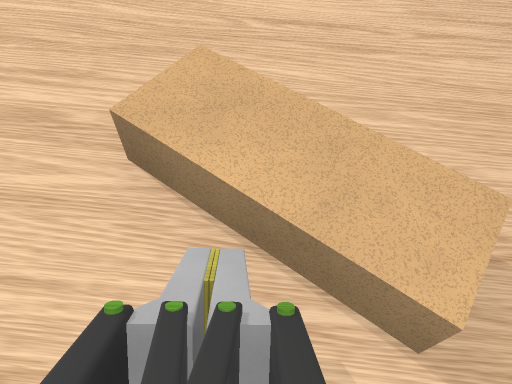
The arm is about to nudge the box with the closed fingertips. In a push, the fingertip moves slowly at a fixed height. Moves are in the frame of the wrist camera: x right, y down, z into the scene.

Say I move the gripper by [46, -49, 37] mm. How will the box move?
It slides, and turns counterclockwise by about 25° (seen from above).

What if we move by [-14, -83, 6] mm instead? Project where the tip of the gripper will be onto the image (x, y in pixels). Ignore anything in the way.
[184, 73]

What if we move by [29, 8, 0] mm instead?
[287, 295]
